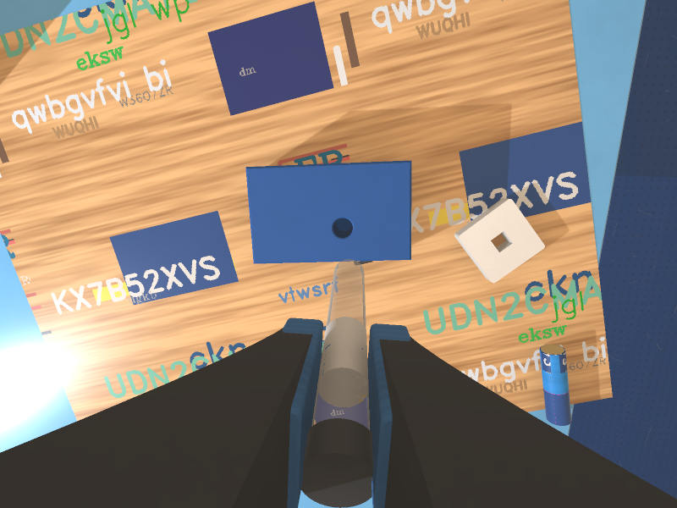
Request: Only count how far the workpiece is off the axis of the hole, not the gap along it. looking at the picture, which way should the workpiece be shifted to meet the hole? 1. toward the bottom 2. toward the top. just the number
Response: 2

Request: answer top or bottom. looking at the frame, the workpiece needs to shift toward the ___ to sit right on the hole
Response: top

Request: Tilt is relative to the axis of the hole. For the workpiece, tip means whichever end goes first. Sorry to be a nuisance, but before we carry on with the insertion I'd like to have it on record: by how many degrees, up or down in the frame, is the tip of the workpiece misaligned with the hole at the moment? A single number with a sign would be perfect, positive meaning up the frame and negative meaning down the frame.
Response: +12°

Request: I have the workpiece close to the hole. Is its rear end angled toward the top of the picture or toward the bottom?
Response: Bottom

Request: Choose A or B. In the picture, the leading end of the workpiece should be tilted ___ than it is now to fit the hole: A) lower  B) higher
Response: A

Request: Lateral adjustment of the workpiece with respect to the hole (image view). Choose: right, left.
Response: Left

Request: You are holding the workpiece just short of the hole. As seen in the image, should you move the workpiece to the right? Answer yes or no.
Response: No

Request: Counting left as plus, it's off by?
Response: -5 mm
